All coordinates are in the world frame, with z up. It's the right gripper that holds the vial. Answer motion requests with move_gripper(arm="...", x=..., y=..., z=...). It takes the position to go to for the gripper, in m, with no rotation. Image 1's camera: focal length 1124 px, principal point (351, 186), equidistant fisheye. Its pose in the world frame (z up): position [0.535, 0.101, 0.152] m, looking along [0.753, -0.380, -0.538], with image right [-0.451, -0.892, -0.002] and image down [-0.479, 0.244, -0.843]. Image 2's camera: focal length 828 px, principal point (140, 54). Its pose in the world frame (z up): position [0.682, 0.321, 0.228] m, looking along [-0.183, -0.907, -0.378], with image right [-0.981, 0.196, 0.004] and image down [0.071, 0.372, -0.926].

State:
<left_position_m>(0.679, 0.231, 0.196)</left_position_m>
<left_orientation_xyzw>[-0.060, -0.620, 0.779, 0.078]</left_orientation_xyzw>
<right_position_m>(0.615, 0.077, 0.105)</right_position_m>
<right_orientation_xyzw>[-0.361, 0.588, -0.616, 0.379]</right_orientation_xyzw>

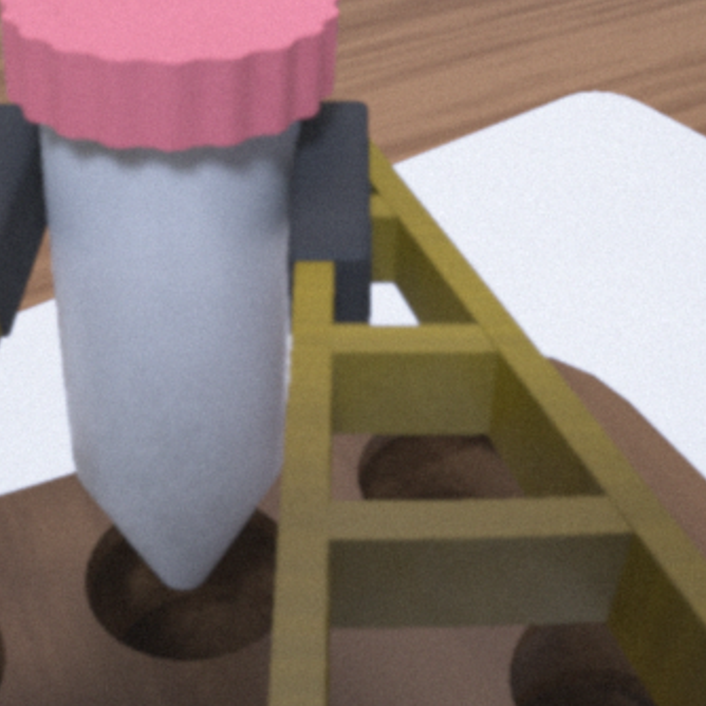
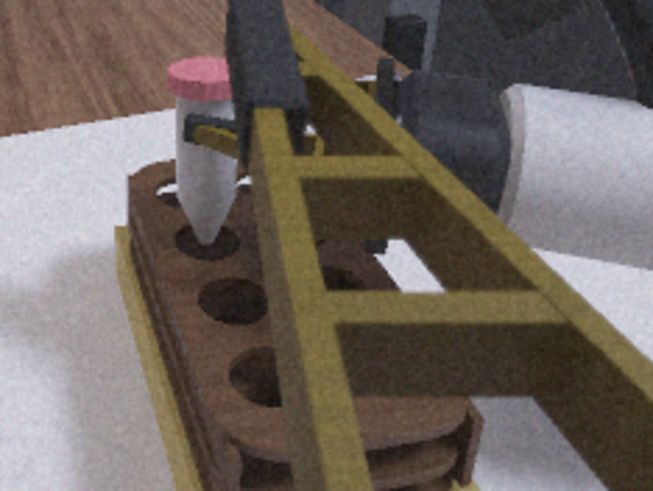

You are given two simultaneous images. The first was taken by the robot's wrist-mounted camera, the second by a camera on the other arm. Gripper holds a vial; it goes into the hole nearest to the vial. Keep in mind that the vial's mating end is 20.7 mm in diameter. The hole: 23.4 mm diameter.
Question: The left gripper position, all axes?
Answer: (0.679, 0.231, 0.196)
